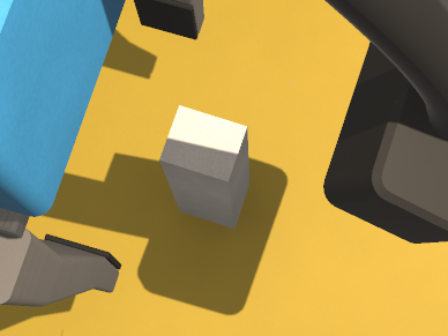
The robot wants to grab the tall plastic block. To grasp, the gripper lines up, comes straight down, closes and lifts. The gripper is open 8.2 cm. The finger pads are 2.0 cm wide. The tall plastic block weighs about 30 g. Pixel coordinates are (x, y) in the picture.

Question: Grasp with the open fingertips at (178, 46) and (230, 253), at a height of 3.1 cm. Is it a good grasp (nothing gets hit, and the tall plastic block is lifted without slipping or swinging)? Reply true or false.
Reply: true
